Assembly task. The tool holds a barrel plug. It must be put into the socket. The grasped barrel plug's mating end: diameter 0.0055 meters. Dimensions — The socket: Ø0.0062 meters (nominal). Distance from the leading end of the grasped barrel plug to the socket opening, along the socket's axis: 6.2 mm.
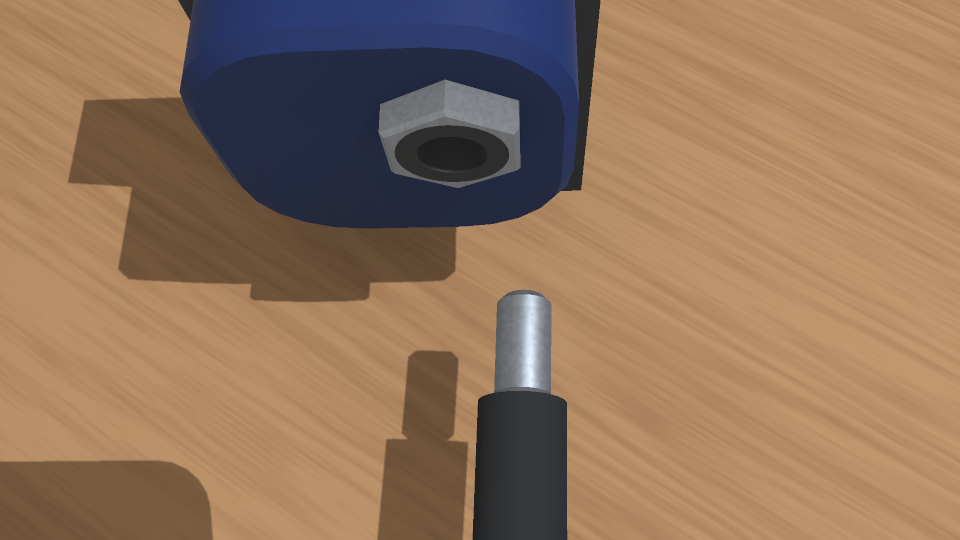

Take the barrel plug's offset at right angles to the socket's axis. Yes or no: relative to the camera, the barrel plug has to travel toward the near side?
Yes
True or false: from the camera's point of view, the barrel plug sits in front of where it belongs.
False
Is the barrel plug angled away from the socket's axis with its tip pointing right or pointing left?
right
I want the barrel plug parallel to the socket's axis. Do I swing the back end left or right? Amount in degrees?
right, 2 deg
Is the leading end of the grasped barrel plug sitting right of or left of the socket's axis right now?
right
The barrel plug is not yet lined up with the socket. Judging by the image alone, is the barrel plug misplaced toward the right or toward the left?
Toward the right
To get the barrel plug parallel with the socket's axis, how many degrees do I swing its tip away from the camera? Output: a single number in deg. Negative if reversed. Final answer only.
-2
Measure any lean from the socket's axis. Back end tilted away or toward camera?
toward
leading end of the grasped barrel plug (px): (524, 296)
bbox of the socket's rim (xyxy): [415, 136, 488, 172]
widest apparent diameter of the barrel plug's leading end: 38 px
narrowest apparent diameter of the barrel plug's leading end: 14 px
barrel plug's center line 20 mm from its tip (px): (520, 498)
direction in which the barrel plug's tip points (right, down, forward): [0.04, -0.92, 0.39]
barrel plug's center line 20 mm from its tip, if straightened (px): (527, 499)
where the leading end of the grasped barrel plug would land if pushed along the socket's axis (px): (523, 240)
